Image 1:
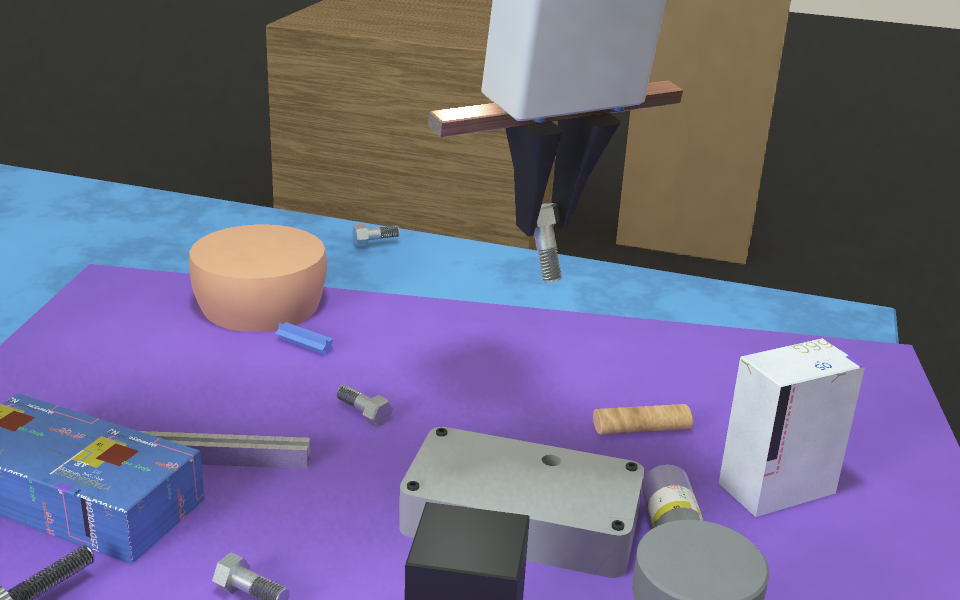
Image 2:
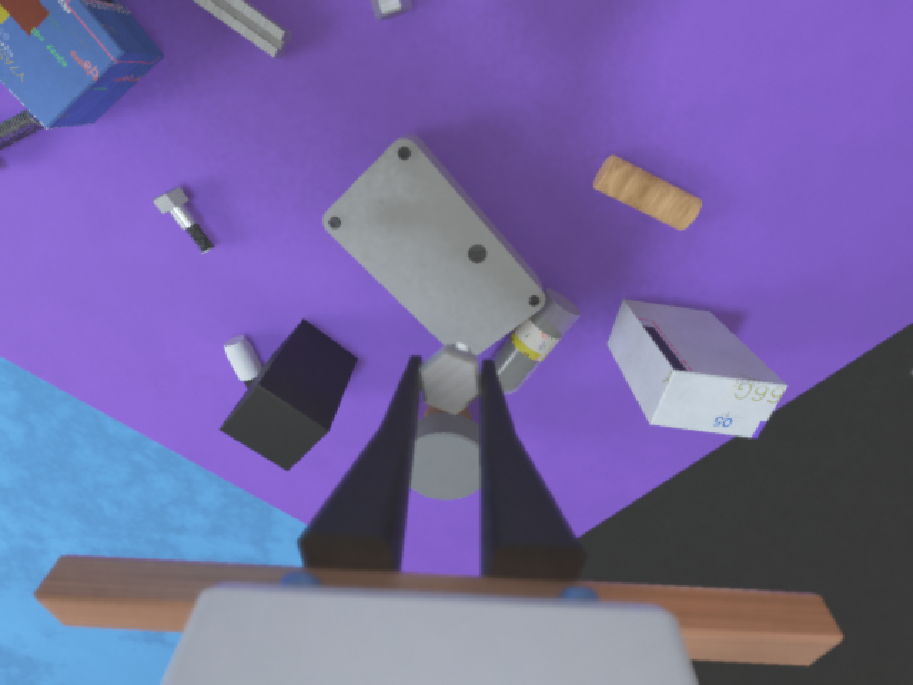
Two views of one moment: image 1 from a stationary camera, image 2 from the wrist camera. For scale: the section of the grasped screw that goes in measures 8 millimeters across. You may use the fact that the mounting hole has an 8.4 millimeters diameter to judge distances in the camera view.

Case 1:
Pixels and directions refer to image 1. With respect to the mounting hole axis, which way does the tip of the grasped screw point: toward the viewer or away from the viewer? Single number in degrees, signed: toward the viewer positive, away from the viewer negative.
15
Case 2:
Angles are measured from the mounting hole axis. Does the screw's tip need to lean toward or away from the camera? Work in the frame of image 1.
It needs to lean away from the camera.
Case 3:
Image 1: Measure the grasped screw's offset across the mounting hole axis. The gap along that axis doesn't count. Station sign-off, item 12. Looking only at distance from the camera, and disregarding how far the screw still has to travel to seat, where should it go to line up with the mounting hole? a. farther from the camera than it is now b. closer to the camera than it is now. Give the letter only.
a
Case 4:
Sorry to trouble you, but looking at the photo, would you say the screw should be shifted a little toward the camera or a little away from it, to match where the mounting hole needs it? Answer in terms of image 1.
away
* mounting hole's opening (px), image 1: [551, 460]
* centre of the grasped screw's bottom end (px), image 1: [552, 279]
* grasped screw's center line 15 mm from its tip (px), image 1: [545, 242]
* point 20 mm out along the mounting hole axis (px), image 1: [554, 420]
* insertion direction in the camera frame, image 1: [-0.05, 0.89, 0.45]
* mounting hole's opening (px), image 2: [477, 254]
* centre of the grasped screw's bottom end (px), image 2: [457, 357]
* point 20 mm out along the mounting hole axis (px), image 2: [478, 270]
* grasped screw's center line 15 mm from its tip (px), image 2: [454, 368]
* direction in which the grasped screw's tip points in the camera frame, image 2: [0.07, -0.14, 0.99]
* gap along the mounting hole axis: 8.7 cm
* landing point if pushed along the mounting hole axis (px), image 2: [461, 253]
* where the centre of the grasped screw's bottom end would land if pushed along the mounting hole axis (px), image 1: [537, 464]
